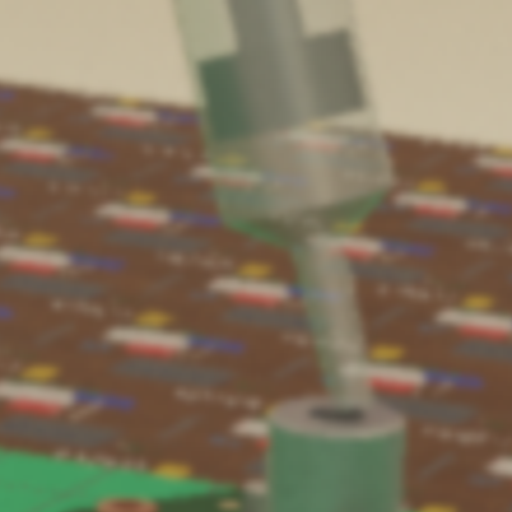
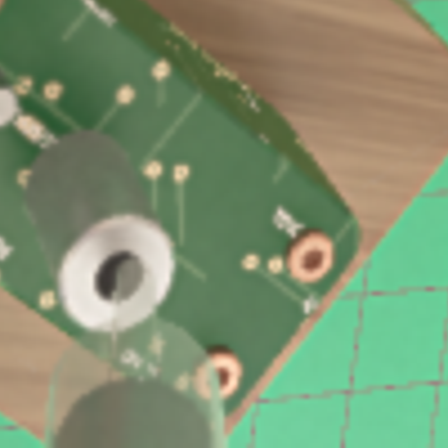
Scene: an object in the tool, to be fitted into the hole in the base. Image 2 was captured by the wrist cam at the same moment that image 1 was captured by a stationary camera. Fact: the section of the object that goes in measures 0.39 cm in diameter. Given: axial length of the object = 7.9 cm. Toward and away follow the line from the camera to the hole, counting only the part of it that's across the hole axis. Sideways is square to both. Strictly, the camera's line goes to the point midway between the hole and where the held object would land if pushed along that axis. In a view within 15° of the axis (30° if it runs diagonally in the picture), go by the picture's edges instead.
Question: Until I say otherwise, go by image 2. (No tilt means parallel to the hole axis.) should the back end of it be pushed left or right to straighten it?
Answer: right
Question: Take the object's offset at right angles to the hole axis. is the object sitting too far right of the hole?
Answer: yes
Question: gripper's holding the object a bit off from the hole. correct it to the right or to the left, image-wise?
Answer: to the left
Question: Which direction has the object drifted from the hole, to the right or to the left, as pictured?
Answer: It has drifted to the right.
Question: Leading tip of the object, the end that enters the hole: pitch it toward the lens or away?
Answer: Toward the lens
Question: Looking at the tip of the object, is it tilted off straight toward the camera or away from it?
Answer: Away
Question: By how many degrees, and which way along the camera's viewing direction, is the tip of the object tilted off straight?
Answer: 11° away from the camera
